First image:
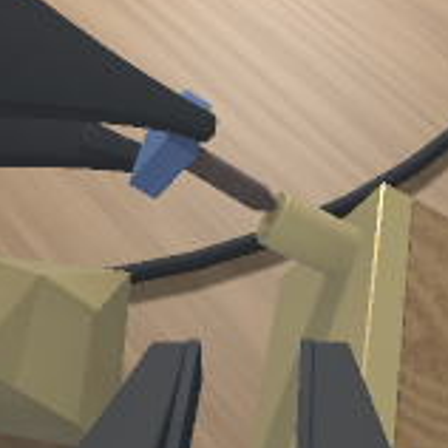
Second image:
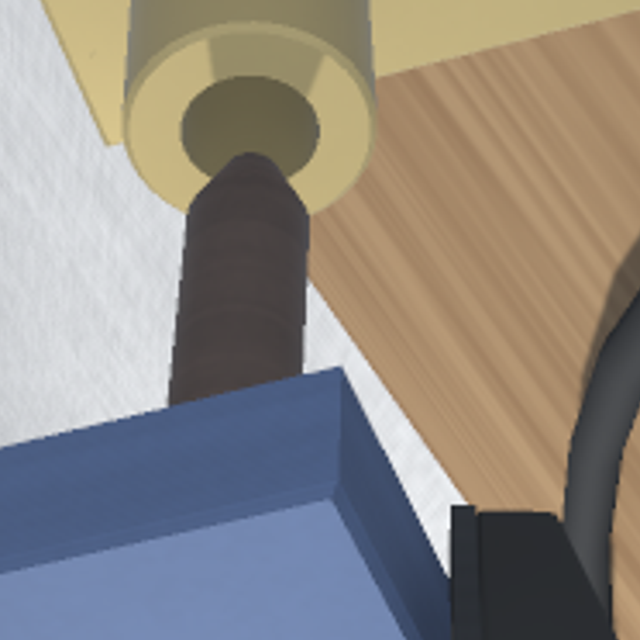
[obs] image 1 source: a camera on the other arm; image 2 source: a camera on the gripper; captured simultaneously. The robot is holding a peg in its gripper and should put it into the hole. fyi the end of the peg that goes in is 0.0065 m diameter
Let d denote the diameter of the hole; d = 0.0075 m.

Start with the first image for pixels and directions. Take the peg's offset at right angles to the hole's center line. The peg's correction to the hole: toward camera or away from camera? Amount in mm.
Toward camera, 1.2 mm.

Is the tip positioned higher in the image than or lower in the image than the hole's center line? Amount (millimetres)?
higher, 2.3 mm

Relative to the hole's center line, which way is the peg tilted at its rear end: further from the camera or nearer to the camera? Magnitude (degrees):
nearer, 1.2°

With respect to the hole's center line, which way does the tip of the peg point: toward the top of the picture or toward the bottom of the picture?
down

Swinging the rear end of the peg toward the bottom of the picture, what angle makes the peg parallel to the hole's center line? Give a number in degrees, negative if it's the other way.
4.0
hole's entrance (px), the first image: (271, 216)
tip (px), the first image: (273, 206)
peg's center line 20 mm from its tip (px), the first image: (203, 164)
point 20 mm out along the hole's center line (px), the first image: (197, 179)
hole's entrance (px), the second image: (250, 132)
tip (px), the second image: (251, 173)
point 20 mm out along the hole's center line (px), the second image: (249, 387)
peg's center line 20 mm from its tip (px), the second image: (231, 447)
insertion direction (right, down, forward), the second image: [-0.05, -0.61, 0.79]
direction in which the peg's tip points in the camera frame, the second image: [0.00, -0.65, 0.76]
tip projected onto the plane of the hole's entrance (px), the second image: (251, 170)
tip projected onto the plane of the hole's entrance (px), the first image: (274, 207)

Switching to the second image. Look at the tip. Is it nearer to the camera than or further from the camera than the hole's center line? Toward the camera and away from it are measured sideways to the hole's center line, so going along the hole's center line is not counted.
further

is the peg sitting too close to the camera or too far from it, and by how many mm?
too far from the camera, 2.6 mm
